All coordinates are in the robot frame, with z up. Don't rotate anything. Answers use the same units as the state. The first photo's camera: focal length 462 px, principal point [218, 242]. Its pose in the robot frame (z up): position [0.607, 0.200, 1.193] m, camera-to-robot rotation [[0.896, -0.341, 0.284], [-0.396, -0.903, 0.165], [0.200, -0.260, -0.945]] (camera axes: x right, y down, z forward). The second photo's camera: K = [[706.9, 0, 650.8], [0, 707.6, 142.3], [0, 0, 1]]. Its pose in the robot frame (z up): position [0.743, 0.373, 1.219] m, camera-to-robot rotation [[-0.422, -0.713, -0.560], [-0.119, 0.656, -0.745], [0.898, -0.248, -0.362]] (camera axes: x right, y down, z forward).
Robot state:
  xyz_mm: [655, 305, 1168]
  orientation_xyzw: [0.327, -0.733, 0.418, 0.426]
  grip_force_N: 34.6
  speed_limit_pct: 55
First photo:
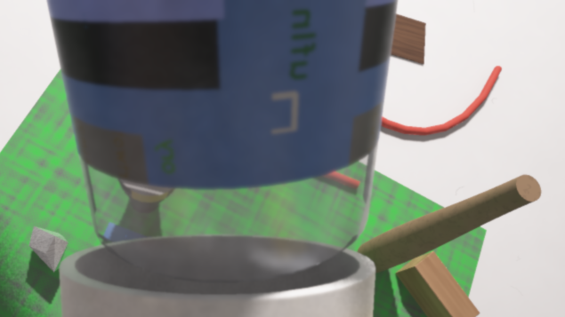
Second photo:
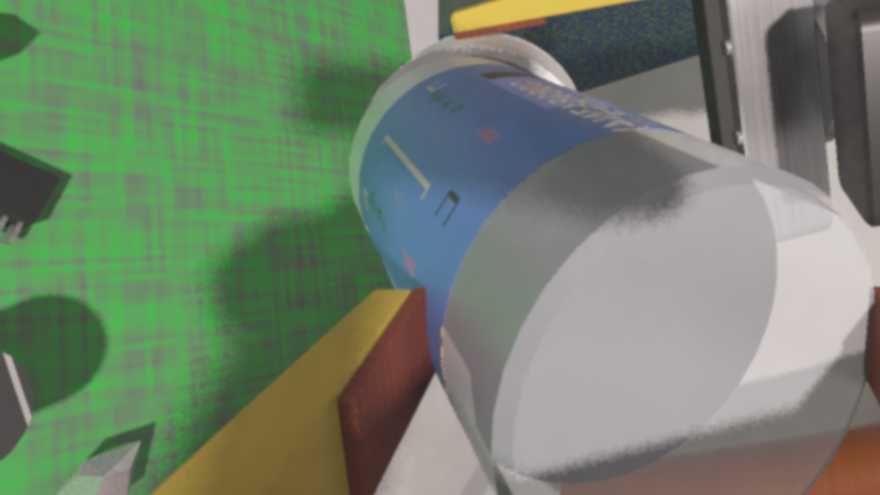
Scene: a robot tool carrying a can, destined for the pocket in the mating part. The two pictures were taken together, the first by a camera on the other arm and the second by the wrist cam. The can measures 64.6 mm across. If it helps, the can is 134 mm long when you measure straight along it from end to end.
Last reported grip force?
34.6 N

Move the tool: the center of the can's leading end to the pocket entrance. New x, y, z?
[648, 296, 1165]

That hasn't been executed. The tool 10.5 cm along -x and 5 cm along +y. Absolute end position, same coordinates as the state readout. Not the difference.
[550, 355, 1168]
